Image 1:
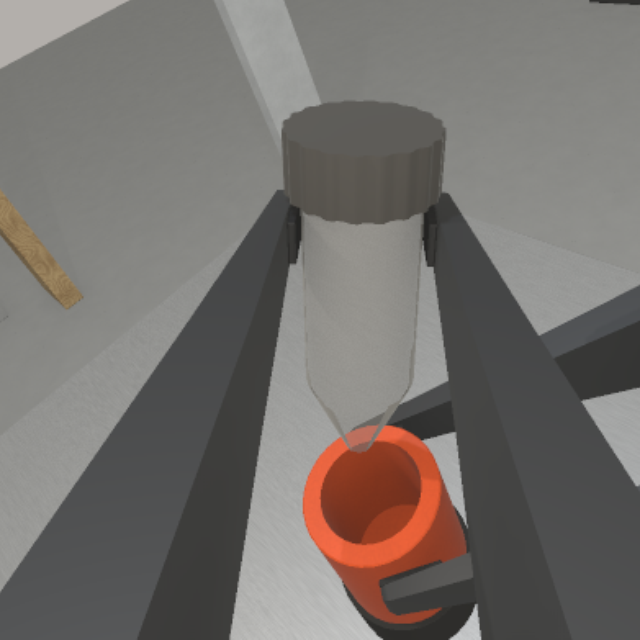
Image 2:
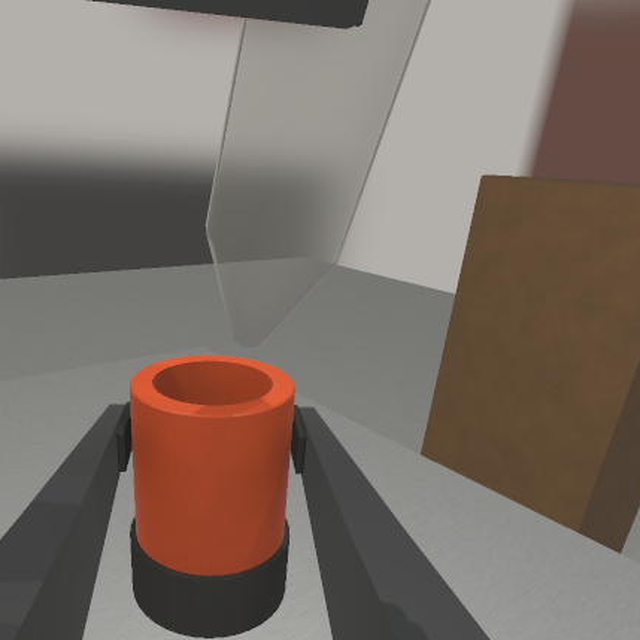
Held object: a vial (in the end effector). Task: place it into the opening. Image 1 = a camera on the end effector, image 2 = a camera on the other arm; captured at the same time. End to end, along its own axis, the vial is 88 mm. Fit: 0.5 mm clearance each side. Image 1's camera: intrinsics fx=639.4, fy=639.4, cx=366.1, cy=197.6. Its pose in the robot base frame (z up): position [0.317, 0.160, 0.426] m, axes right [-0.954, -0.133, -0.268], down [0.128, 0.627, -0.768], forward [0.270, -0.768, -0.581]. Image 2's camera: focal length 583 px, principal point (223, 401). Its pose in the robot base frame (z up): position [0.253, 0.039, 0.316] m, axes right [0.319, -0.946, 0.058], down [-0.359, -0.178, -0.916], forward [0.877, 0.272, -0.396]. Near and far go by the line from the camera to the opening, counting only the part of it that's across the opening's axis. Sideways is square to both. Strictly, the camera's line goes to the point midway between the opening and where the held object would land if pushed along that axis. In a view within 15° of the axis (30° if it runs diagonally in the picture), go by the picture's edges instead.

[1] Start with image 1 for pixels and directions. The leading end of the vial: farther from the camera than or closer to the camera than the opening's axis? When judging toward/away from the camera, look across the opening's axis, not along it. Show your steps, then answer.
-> Image 1: tip at (358, 442), opening at (370, 489)
Image 2: tip at (246, 338), opening at (212, 381)
Let g be the gap along the axis, d the offset away from image 1's camera, and s the offset to the right in image 1
s ≈ 3.1 mm
In image 1 it looks 11.3 mm out along the axis: 0.5 g + 0.87 d - 0.01 s = 11.3
In image 2 it looks 9.6 mm out along the axis: 0.93 g + 0.09 d - 0.36 s = 9.6
Solving: g = 10.9 mm, d = 6.8 mm
Answer: Farther
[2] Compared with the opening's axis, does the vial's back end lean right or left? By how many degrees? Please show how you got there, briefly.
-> Tip at (358, 442)
50 mm back along its center line: (361, 283)
If it were straight, that would be at (297, 322)
The difference has a component of 76.7 px right
At about 4.52 px/mm, that's 76.7 / 4.52 = 17.0 mm
Its back end leans asin(17.0 / 50) = 20° that way, so its tip points left
Answer: 20° right
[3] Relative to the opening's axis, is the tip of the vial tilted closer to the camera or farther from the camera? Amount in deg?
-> 5° closer
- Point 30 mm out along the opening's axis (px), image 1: (337, 429)
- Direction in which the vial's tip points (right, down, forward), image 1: [-0.02, 0.90, 0.44]
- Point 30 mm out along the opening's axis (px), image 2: (215, 248)
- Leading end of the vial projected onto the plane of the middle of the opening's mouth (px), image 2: (244, 383)
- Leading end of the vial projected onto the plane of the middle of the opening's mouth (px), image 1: (369, 462)
